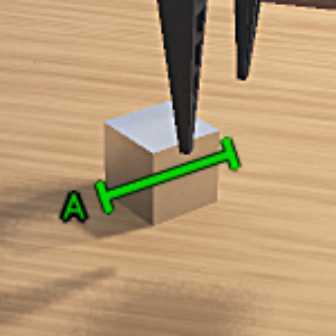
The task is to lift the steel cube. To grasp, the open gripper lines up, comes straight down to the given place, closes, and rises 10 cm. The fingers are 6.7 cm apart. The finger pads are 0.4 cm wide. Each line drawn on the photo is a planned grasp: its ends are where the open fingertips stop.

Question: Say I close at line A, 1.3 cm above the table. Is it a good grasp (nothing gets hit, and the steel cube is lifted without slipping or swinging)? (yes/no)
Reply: yes
